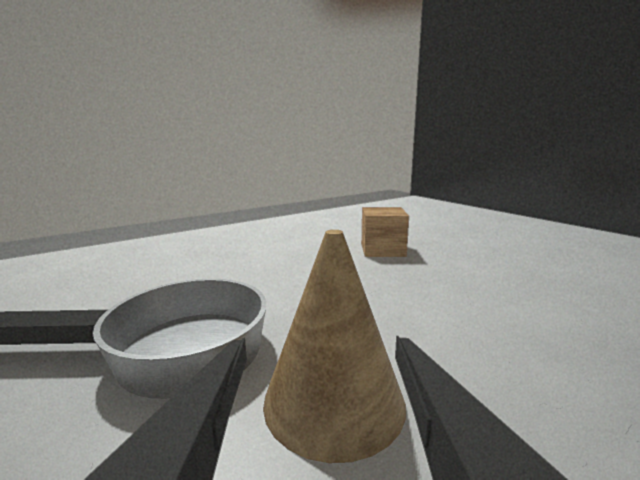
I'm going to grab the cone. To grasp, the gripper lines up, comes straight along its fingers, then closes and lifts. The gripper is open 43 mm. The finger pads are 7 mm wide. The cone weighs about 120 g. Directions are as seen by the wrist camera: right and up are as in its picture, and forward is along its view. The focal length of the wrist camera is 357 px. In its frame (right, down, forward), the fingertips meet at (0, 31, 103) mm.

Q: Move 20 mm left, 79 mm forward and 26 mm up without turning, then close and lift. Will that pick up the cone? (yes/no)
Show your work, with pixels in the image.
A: Open fingertips: (238, 250) and (322, 249)
Their height above the table: 93 mm
Way in: a finger hits the cone at (328, 260).
Answer: no

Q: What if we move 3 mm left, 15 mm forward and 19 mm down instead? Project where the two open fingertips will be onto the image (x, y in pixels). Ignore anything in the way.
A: (245, 393) and (376, 391)

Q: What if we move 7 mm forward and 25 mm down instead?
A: (251, 422) and (390, 420)

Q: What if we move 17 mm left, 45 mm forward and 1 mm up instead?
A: (228, 313) and (332, 312)

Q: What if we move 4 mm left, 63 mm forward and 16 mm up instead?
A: (266, 273) and (359, 271)

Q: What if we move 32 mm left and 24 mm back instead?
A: (77, 381) and (271, 378)

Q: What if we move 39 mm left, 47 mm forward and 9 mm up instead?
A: (176, 293) and (278, 292)

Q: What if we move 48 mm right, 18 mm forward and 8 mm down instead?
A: (398, 356) and (526, 354)
